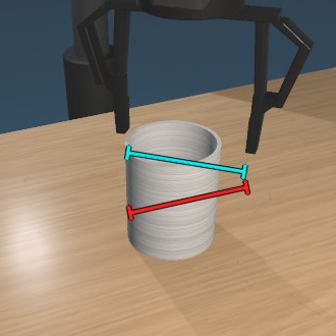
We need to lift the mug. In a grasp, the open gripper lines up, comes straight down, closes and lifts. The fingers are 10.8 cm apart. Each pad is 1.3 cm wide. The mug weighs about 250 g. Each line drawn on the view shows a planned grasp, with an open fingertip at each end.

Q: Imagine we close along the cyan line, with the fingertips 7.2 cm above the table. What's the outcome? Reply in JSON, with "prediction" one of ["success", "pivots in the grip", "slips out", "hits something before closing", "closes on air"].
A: {"prediction": "success"}
